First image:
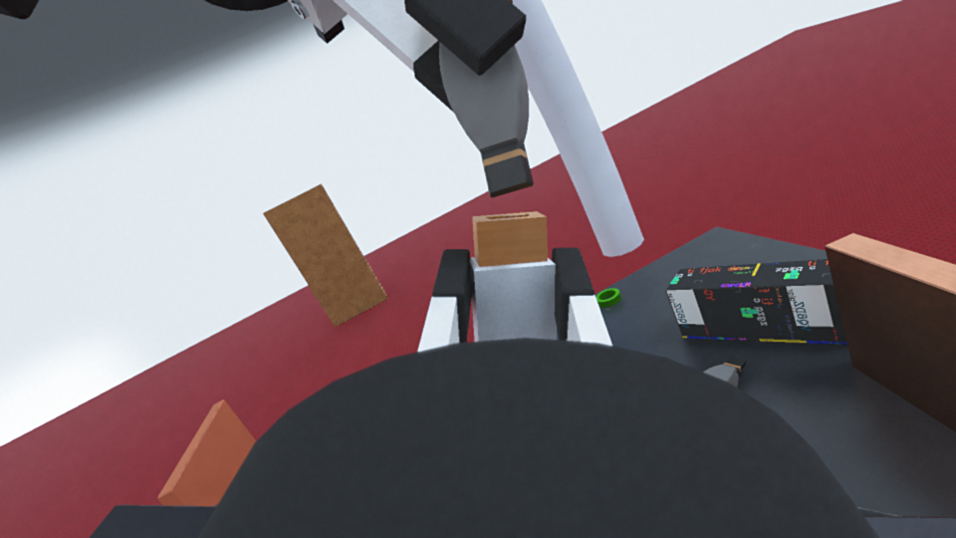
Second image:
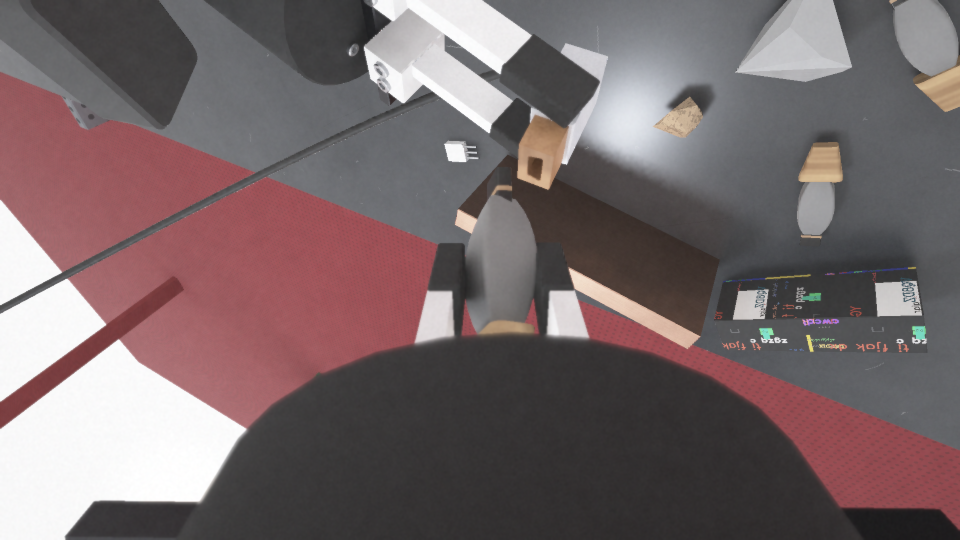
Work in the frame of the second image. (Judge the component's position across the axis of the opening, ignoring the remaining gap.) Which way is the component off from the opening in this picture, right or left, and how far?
Left, 8.4 mm
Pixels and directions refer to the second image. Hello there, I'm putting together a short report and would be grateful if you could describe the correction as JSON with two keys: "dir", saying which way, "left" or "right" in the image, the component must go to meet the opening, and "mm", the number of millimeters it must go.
{"dir": "right", "mm": 8.4}
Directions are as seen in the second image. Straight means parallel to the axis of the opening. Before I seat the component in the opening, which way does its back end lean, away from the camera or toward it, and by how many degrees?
Toward the camera, by 12 degrees.
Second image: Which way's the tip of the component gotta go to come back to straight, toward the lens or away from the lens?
Toward
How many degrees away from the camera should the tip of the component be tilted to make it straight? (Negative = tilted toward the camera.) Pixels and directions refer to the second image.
-12°
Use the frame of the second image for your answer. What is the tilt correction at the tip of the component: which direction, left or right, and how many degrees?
Right, 23°
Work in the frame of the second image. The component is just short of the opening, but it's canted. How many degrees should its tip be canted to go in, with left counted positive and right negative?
-23°
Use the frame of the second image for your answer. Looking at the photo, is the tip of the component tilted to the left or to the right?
To the left.
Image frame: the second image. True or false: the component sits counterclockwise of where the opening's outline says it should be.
False.
